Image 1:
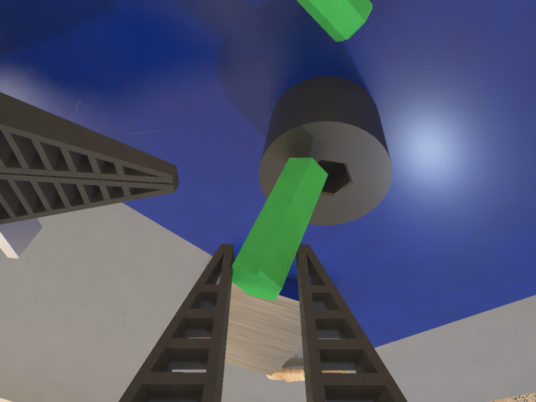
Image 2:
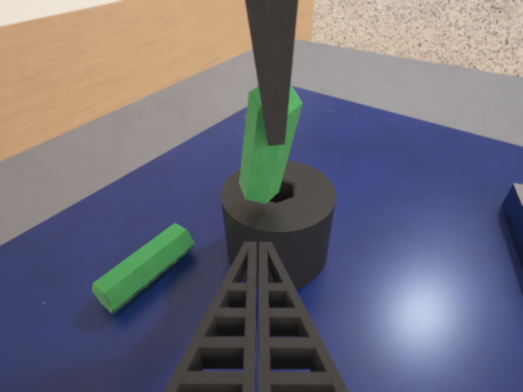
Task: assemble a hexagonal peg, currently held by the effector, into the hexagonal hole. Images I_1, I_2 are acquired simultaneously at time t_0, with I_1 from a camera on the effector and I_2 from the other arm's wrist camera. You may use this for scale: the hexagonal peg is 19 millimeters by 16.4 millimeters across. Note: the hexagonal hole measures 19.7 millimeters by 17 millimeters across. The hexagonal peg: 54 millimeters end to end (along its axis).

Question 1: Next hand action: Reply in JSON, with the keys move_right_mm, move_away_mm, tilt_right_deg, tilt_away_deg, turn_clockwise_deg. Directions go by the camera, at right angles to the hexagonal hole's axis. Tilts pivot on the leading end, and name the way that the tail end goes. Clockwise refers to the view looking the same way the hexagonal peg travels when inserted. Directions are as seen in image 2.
{"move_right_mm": 8.5, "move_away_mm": 10.5, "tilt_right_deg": -8, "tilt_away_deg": 15, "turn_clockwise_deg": 24}
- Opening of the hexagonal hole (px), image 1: (328, 178)
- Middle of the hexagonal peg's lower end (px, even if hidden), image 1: (306, 172)
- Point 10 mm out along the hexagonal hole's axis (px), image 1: (328, 193)
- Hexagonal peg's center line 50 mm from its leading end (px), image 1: (257, 276)
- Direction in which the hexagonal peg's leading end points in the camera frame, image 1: [0.37, -0.71, 0.60]
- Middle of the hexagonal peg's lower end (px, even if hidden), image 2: (258, 188)
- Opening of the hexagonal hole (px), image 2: (276, 189)
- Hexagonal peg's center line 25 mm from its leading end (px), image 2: (265, 152)
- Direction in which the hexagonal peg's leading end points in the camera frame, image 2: [-0.12, 0.58, 0.81]
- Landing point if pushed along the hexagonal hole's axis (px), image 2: (259, 202)
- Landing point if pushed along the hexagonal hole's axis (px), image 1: (307, 160)

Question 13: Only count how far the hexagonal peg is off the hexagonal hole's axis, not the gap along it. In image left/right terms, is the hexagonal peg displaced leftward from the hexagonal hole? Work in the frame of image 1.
Yes

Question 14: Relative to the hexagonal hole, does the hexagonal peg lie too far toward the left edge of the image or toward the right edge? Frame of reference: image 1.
It lies too far toward the left edge.
